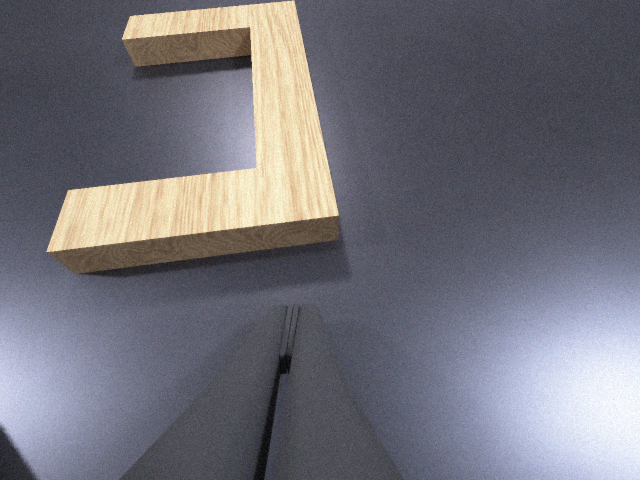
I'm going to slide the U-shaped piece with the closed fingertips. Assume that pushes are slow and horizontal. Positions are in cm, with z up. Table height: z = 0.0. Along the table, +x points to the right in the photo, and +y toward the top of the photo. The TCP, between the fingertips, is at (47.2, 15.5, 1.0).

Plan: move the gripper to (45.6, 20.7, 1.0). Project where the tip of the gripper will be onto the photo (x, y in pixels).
(259, 184)

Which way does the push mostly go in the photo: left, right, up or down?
up

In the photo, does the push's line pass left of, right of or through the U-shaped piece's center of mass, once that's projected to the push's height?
Through it

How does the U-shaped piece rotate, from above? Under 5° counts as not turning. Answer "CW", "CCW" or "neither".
neither
